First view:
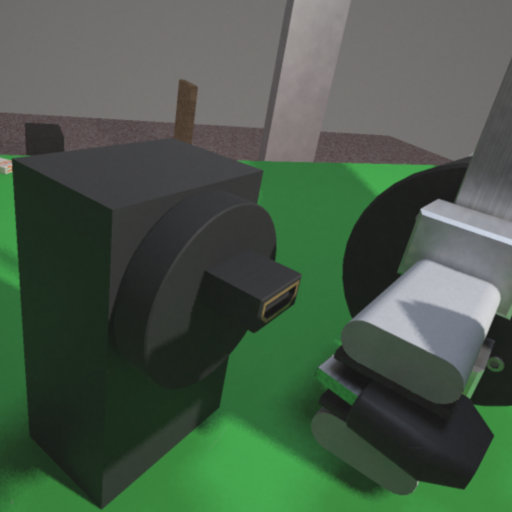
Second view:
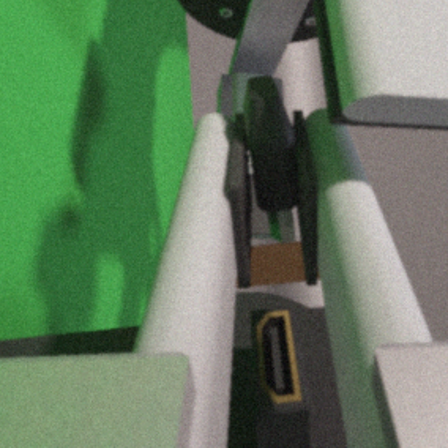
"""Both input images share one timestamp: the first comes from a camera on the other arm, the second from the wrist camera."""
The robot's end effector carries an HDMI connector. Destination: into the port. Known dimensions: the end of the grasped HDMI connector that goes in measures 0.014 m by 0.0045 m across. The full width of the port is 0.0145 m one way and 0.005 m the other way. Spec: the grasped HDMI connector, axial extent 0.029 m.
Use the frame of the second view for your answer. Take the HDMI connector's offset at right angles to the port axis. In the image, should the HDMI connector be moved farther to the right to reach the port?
No

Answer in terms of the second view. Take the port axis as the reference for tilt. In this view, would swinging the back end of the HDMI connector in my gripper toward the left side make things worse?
Yes

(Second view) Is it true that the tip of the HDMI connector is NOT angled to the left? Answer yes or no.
yes

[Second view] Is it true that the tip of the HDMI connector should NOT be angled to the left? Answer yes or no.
no

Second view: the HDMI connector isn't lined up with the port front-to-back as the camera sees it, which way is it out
back, away from the camera

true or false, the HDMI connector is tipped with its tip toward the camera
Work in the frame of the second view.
true

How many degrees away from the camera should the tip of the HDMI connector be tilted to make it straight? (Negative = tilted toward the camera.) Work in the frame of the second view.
5°

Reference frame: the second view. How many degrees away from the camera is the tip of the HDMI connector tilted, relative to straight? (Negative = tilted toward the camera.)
-5°
